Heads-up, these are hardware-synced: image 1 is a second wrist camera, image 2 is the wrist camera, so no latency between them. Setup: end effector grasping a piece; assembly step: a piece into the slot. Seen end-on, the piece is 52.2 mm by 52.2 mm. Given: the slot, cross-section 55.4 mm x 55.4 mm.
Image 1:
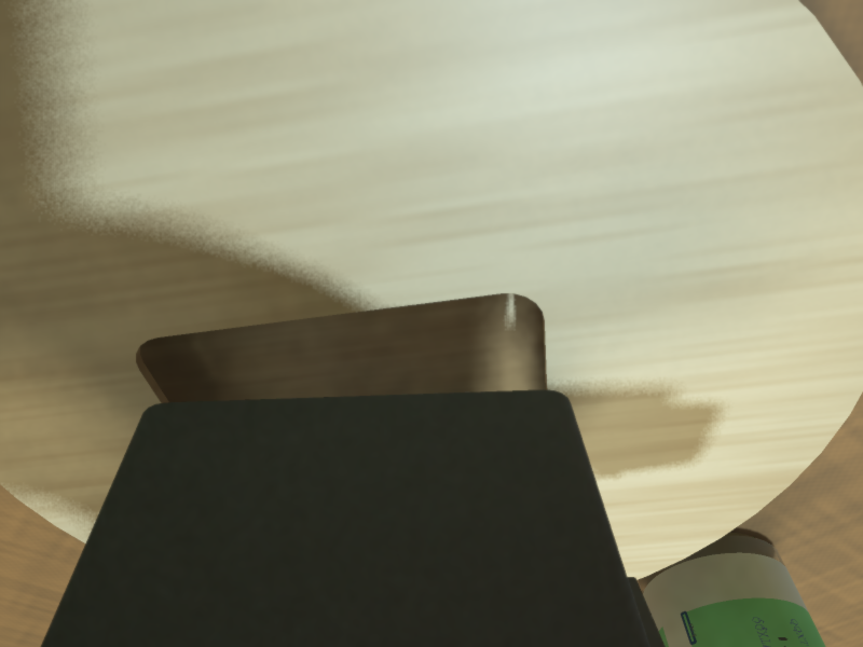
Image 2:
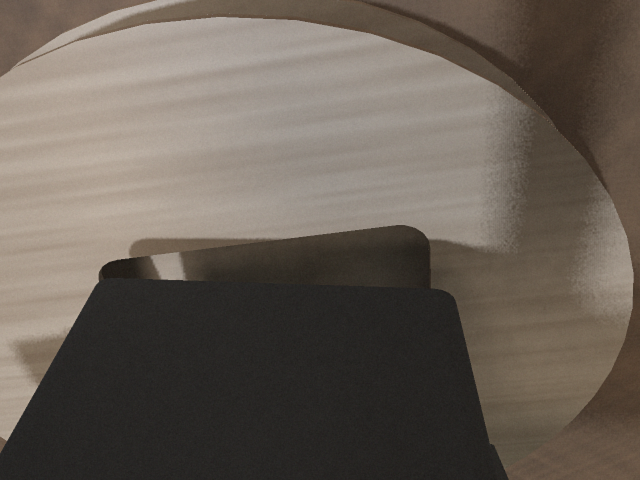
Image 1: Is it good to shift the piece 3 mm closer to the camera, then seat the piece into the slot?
Not yet. Tilt the piece's tail end 3° left, pivoting on its leading end. Roll it 9° counterclockwise, as seen from its tail end. Then make that move, and push it straight in.
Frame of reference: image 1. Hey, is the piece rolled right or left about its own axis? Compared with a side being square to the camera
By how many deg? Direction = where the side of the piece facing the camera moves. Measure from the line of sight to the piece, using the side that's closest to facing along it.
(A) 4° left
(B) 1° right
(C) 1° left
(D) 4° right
A
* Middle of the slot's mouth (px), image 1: (371, 451)
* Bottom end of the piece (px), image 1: (370, 514)
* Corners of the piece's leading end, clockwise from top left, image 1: (146, 403), (564, 388), (521, 589), (234, 602)
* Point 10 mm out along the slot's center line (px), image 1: (366, 507)
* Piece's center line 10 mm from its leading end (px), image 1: (369, 579)
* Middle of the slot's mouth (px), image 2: (286, 353)
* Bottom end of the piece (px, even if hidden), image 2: (280, 387)
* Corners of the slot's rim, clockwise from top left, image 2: (87, 263), (429, 220), (434, 419), (192, 440)
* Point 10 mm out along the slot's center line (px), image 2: (283, 399)
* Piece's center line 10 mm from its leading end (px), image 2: (274, 442)
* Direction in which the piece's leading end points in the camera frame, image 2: [0.05, -0.62, 0.78]
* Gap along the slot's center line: 9 mm
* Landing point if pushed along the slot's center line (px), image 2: (283, 344)
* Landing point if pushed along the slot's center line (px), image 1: (375, 462)
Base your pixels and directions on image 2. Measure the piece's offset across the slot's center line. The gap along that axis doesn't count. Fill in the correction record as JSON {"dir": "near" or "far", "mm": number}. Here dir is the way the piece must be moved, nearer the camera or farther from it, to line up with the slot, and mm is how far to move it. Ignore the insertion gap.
{"dir": "far", "mm": 3}
